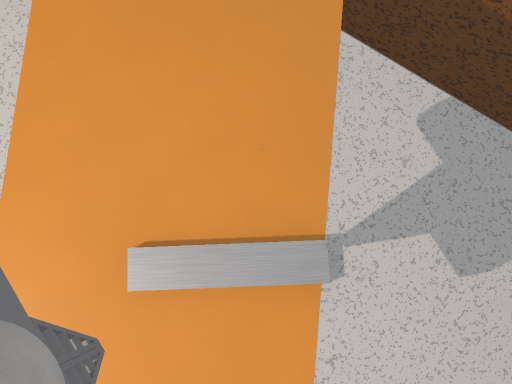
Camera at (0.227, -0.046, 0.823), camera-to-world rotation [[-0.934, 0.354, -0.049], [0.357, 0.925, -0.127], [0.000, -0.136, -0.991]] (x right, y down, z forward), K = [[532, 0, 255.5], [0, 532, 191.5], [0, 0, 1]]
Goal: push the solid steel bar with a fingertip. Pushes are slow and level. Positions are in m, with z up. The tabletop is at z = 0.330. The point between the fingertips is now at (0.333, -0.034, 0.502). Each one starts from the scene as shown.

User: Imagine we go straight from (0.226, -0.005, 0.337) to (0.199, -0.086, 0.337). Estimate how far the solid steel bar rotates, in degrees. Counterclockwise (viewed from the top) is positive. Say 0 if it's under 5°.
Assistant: 41

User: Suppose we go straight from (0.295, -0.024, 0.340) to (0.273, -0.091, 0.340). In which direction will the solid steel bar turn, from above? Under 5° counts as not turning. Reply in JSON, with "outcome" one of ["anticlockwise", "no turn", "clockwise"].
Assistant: {"outcome": "clockwise"}

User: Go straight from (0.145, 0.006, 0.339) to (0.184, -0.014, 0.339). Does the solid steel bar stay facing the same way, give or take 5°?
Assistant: Yes.

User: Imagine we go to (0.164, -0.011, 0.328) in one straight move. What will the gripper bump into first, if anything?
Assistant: The solid steel bar

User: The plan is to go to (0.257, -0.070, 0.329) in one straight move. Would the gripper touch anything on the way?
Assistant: Yes
